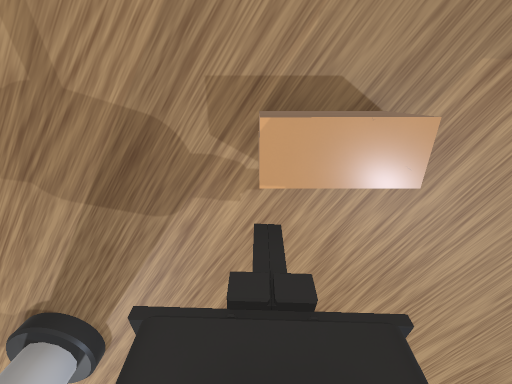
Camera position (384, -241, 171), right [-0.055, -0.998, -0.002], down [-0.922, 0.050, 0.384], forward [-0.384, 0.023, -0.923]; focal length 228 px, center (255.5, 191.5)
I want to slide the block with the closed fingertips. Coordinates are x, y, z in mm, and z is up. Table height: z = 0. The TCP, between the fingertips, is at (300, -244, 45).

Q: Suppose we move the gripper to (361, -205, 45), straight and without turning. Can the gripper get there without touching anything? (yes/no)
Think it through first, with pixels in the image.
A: Path of the gripper's tip: (266, 235) to (193, 147)
Height above the table: 45 mm to 45 mm
Nothing is in the way.
Answer: yes

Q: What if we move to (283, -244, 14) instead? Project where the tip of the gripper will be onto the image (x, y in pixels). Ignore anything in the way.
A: (265, 232)

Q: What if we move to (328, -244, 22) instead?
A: (263, 183)

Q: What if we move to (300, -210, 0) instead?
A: (225, 207)

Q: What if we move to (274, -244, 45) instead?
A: (268, 267)

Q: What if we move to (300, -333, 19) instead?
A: (384, 210)

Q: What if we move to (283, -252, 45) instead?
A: (279, 256)

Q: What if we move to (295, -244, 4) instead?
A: (264, 213)

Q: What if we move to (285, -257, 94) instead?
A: (298, 318)
